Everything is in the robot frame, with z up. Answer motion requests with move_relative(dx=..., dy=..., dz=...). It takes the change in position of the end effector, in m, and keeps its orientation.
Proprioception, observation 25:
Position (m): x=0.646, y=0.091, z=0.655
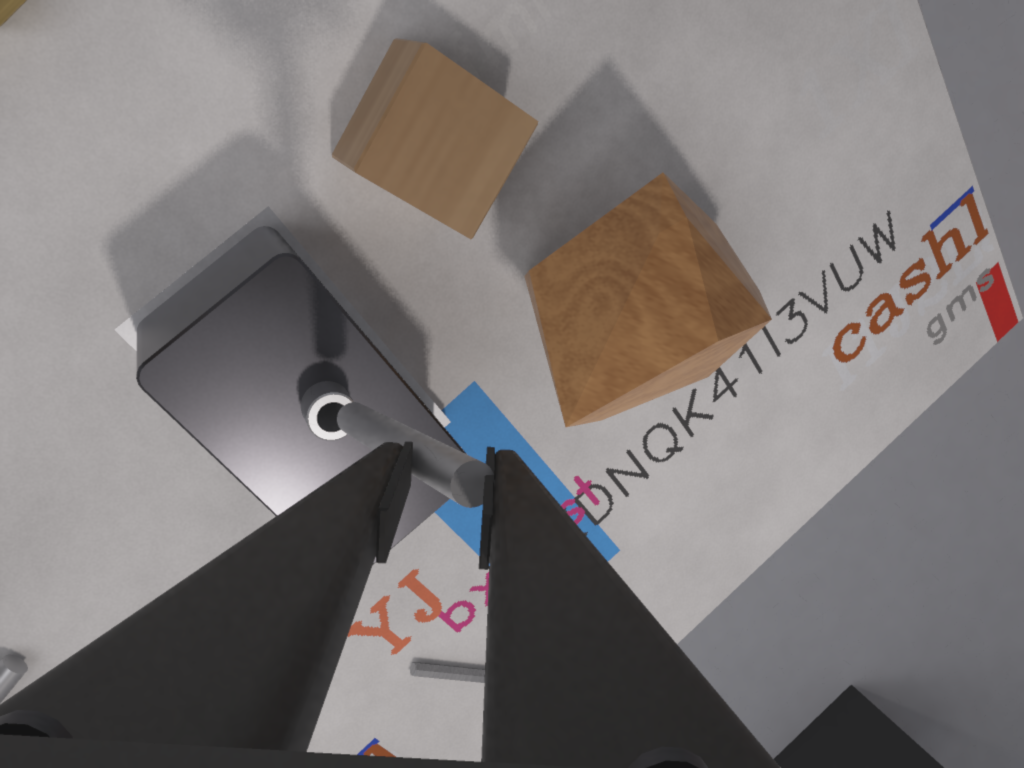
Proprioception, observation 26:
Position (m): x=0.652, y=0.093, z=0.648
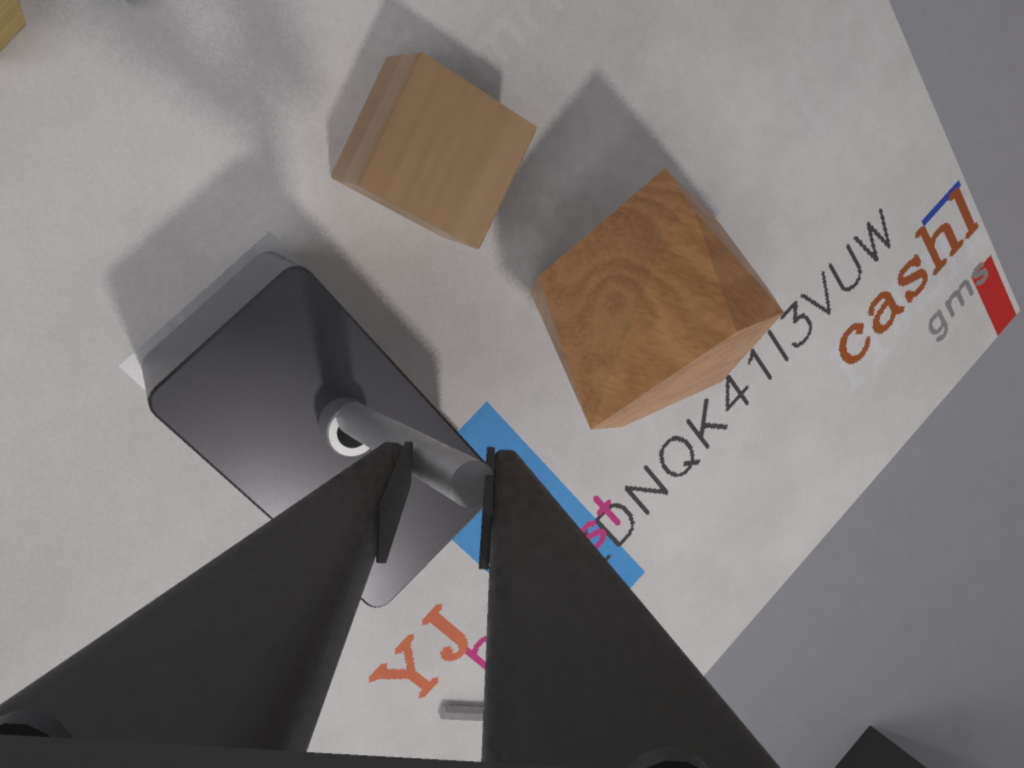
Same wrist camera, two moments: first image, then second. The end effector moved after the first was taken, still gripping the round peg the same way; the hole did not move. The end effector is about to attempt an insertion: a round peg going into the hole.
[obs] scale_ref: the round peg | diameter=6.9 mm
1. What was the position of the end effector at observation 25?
x=0.646, y=0.091, z=0.655
